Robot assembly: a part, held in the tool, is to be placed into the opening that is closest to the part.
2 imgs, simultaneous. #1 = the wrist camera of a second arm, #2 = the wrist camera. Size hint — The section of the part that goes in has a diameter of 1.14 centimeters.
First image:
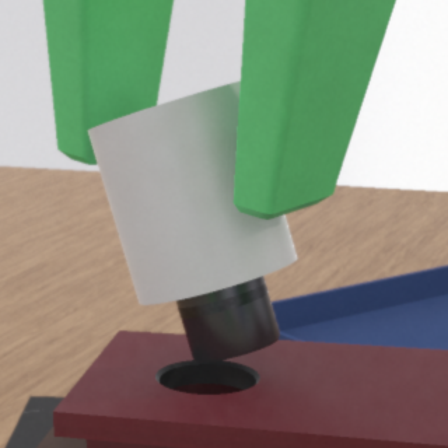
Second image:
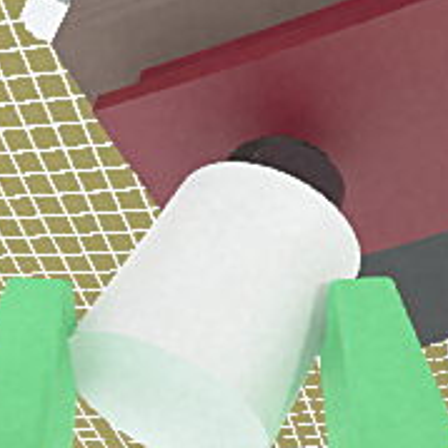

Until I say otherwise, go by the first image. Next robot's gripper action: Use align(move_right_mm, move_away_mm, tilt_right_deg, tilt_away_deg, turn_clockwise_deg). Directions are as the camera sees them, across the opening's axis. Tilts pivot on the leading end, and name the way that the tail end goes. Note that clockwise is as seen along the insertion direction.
align(-3.7, -1.2, 16, -9, 0)
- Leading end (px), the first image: (236, 349)
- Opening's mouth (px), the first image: (207, 376)
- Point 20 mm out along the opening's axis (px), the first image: (207, 223)
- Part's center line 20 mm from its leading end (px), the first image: (193, 198)
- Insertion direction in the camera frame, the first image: [0.06, 0.95, 0.30]
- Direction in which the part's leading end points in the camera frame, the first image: [0.30, 0.95, 0.08]
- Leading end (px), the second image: (298, 179)
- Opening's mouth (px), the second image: (279, 178)
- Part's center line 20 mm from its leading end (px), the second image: (220, 310)
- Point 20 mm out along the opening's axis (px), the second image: (264, 311)
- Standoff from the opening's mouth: 3 mm
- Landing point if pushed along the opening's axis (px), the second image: (300, 159)
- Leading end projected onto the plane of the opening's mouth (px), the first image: (236, 373)
